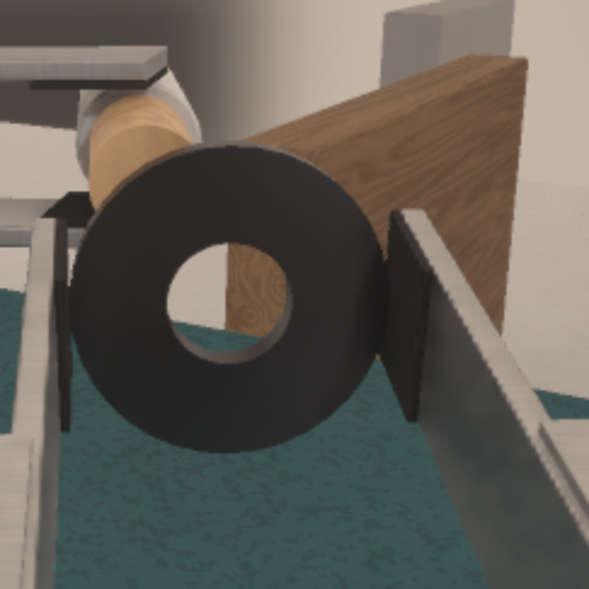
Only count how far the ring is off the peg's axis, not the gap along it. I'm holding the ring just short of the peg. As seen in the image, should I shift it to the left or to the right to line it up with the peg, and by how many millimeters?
To the left, 10.2 mm
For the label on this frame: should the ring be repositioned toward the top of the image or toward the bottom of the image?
Top
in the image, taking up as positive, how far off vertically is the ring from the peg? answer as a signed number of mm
-14.4 mm
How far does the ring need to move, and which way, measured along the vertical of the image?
14.4 mm toward the top
